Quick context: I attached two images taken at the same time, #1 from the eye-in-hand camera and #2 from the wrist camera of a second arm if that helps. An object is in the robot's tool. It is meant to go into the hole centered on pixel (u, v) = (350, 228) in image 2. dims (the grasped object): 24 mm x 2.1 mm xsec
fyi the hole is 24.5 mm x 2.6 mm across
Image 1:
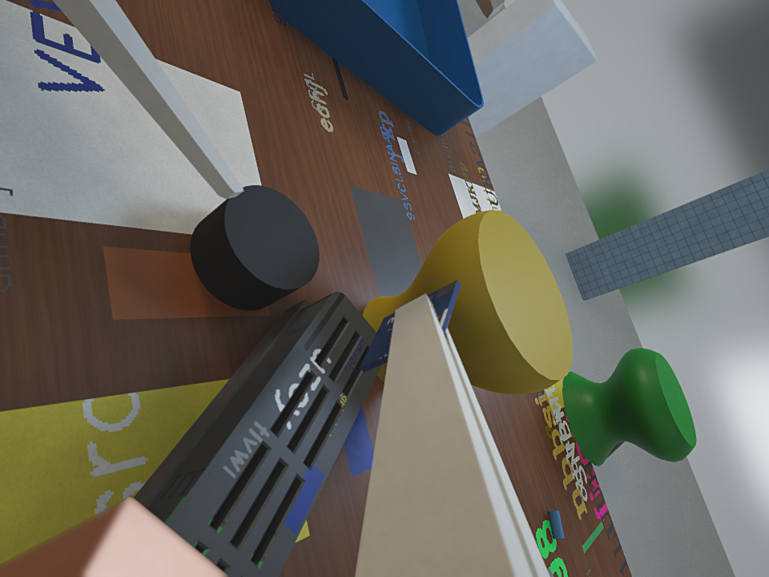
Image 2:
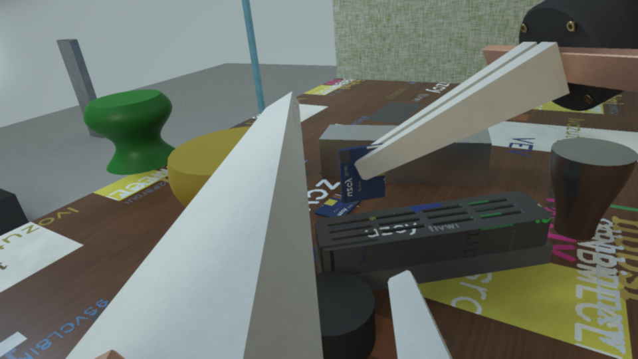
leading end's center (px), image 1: (374, 343)

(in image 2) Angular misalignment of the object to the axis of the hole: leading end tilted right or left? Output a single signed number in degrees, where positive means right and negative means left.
-0.8
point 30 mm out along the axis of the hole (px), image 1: (410, 329)
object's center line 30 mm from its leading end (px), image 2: (362, 150)
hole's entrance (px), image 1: (346, 354)
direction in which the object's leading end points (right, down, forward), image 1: [-0.69, 0.40, 0.60]

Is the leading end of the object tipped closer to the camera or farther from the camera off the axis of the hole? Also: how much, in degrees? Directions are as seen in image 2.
farther, 3.4 degrees

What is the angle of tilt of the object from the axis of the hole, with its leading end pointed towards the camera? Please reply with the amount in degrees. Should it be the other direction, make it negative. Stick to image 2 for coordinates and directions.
-3.4
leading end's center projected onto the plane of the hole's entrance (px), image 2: (364, 230)
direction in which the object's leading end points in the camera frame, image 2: [0.07, 0.87, 0.50]
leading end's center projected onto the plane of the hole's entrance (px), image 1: (331, 360)
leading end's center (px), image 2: (363, 199)

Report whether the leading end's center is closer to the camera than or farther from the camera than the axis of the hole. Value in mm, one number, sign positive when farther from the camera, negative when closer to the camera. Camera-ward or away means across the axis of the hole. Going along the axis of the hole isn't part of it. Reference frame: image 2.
-2.3

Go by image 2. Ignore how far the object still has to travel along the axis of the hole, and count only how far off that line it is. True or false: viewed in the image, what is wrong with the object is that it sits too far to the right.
True
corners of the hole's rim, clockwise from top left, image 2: (329, 230), (371, 224), (372, 226), (330, 232)
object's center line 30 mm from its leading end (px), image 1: (445, 309)
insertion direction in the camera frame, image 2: [0.08, 0.89, 0.44]

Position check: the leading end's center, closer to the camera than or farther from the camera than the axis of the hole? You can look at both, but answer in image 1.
closer

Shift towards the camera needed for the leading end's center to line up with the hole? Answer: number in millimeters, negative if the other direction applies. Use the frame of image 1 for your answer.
-8.0
